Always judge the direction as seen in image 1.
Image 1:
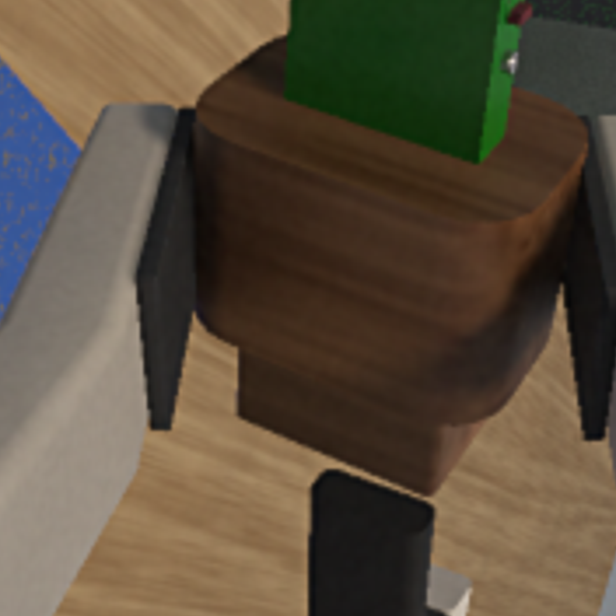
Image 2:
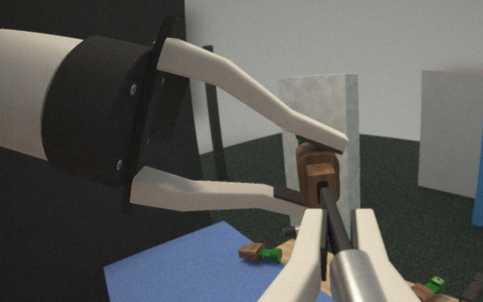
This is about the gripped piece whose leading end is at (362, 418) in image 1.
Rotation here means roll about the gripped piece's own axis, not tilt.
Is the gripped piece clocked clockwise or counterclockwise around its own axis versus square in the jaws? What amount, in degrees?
clockwise, 26°

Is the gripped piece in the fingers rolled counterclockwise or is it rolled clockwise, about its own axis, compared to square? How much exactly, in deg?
clockwise, 26°
